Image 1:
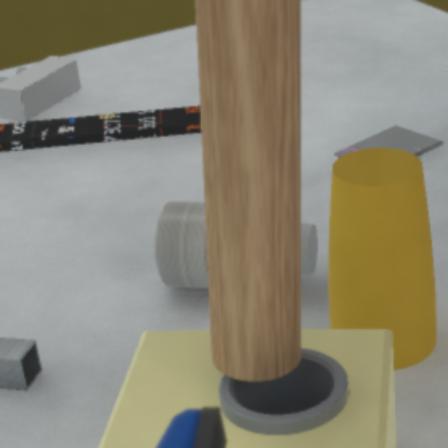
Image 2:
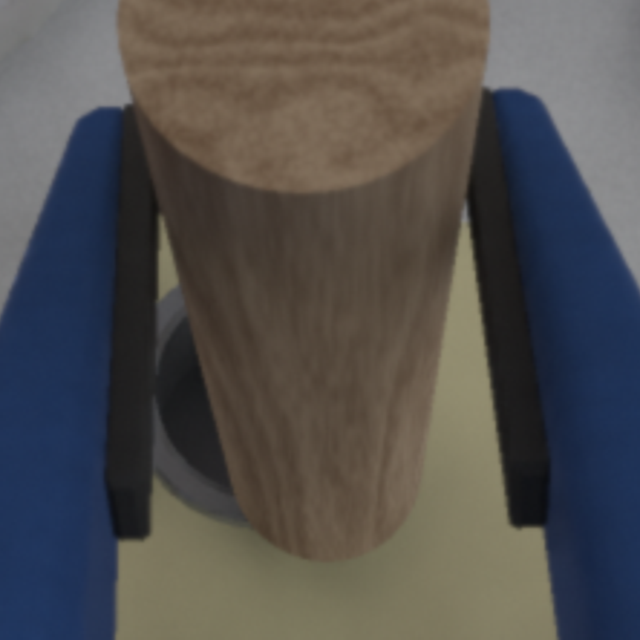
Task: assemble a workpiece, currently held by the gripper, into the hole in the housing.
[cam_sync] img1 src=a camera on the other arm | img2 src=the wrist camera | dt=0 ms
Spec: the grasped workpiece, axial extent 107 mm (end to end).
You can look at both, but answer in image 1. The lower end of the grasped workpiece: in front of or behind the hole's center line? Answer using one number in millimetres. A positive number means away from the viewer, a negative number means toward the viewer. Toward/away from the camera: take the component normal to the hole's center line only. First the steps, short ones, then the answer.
Image 1: lower end at (256, 355), hole at (283, 382)
Image 2: lower end at (325, 462), hole at (259, 385)
Let g be the gap along the axis, d the offset away from image 1's camera, and s the offset to the right in image 1
s ≈ -5.0 mm
In image 1 it looks 6.1 mm out along the axis: 0.82 g + 0.57 d + 0.01 s = 6.1
In image 2 it looks -6.5 mm out along the axis: 0.25 g - 0.93 d - 0.27 s = -6.5
Solving: g = 1.4 mm, d = 8.8 mm
Answer: 8.8
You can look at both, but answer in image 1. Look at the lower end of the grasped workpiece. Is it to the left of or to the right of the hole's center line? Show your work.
Lower end at (256, 355), hole at (283, 382)
Gap along the axis ≈ 1.3 mm
Pushed straight in, it lands at (257, 361)
Its miss has a component of 24.0 px to the left
Scale that way ≈ 4.8 px/mm
Offset = 24.0 / 4.8 = 5.0 mm
Answer: left
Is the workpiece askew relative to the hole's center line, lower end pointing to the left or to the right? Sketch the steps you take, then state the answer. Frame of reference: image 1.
Lower end at (256, 355)
50 mm back along its center line: (251, 136)
If it were straight, that would be at (232, 137)
The difference has a component of 18.5 px to the right
At about 5.3 px/mm, that's 18.5 / 5.3 = 3.5 mm
Its top leans asin(3.5 / 50) = 4° that way, so its lower end points to the left
Answer: left
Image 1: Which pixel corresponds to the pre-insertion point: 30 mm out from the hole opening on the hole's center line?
(271, 255)
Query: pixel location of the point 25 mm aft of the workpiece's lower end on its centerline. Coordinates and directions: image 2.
(322, 402)
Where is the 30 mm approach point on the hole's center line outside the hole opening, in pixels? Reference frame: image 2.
(269, 299)
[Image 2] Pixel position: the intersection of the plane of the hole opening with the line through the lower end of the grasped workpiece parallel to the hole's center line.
(324, 465)
